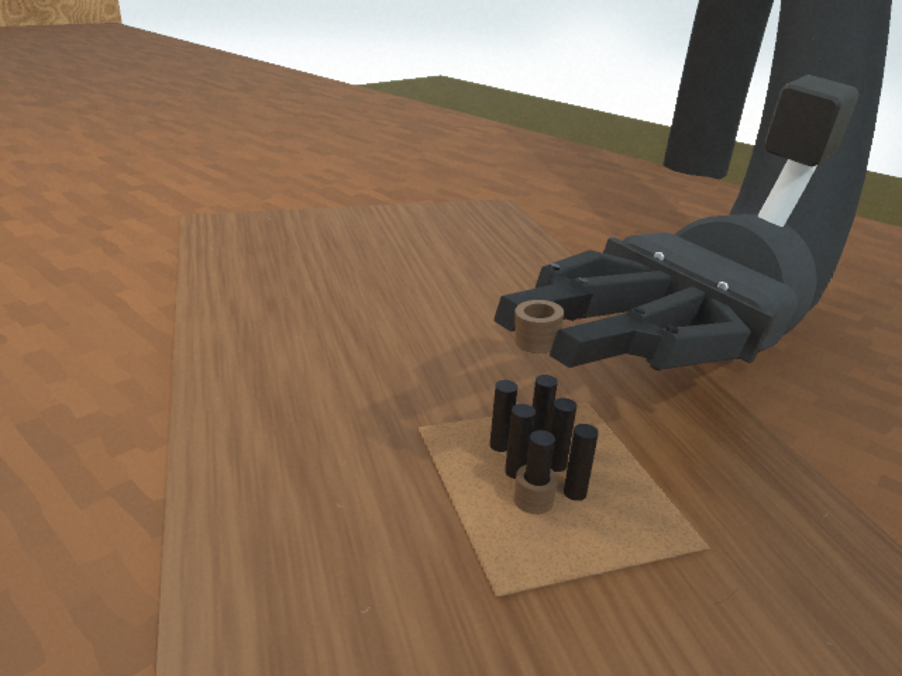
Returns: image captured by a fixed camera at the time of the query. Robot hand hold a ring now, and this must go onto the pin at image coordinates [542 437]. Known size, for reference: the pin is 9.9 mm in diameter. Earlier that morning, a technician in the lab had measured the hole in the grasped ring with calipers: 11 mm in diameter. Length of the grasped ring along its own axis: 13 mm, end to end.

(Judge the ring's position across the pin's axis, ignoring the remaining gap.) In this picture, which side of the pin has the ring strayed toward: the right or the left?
It has strayed toward the left.
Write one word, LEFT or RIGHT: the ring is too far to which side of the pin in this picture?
LEFT
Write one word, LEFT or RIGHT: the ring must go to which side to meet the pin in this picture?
RIGHT
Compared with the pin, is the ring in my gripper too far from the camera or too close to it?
It's too close to the camera.
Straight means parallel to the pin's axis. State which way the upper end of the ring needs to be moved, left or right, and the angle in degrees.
Right, 4.4 degrees
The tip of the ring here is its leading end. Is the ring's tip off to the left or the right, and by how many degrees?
The right, 4.4°
